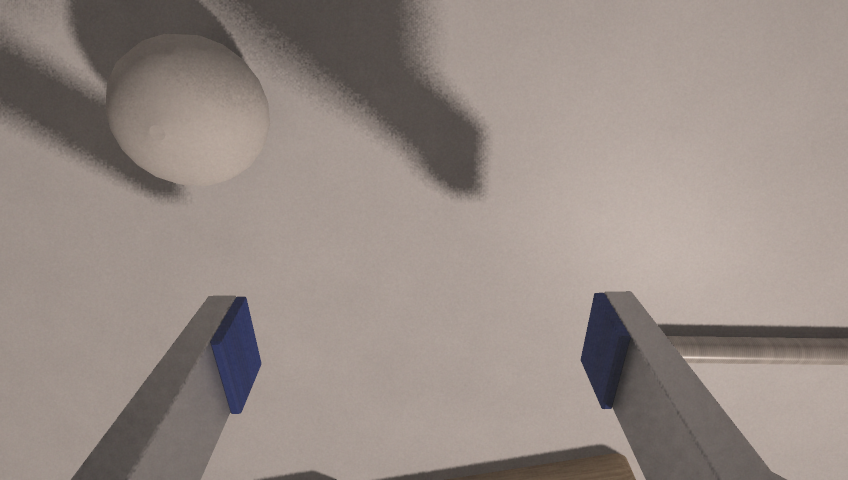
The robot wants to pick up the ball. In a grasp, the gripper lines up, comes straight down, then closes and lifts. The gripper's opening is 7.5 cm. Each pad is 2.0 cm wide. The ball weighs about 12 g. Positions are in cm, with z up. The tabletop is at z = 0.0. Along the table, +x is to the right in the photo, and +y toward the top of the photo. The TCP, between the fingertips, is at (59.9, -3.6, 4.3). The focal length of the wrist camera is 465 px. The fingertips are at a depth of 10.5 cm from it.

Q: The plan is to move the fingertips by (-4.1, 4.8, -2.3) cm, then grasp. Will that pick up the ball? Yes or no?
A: Yes

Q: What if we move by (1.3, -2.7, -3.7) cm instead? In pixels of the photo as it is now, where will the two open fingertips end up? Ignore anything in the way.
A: (345, 323) and (576, 321)
